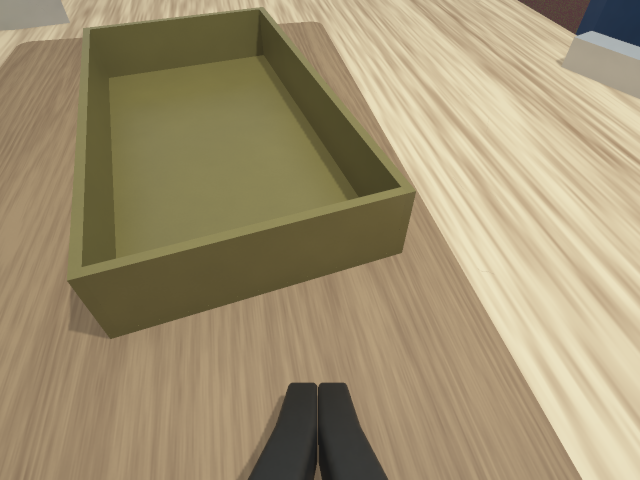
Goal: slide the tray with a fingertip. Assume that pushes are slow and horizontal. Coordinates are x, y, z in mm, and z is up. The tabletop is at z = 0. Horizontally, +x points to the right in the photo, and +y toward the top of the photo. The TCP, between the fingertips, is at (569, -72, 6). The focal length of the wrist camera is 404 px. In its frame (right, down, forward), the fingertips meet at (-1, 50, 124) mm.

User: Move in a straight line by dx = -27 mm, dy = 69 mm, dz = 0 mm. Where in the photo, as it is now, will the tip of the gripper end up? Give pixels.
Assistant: (255, 237)

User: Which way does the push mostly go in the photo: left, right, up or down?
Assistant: up

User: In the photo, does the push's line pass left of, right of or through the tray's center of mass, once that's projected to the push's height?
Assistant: Through it

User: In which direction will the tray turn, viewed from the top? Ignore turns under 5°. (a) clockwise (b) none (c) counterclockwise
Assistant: b
